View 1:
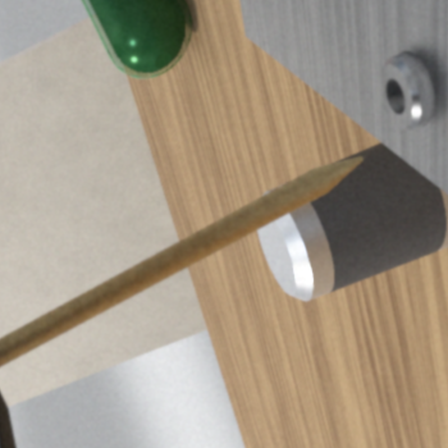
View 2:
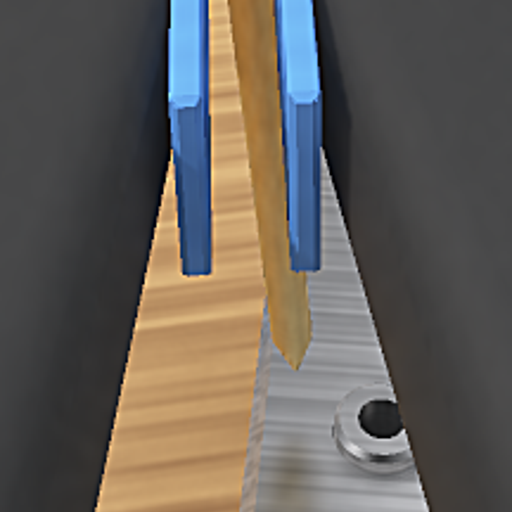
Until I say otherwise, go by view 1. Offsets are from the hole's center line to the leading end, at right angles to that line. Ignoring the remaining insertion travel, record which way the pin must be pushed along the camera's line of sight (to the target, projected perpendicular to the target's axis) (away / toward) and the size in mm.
Toward, 5 mm

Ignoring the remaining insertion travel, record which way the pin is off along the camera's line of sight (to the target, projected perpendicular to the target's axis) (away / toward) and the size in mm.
Away, 5 mm

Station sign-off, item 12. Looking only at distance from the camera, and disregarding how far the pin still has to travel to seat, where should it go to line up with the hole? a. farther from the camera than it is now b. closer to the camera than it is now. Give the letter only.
b

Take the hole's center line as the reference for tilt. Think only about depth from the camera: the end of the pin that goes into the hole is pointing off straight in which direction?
Away from the camera

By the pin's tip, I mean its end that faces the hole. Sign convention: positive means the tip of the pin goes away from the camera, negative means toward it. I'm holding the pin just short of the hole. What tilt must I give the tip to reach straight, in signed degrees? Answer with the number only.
-4

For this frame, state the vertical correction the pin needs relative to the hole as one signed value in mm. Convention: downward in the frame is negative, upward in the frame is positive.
+4 mm

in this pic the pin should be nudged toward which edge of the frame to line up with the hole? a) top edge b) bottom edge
a

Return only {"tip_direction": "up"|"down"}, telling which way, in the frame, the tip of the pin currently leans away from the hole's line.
{"tip_direction": "up"}
